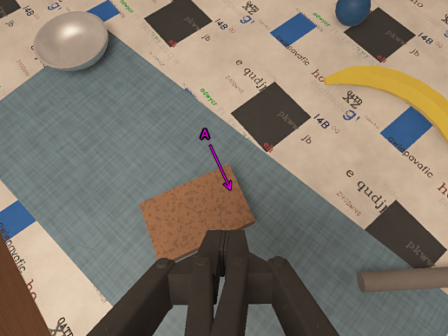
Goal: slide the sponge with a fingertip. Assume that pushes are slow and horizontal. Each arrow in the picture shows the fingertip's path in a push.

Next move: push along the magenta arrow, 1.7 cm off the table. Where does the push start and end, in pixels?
From (210, 145) to (230, 189)

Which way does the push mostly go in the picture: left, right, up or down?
down

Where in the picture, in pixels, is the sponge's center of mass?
(198, 213)

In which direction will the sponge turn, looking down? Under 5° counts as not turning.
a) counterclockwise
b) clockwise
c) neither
b
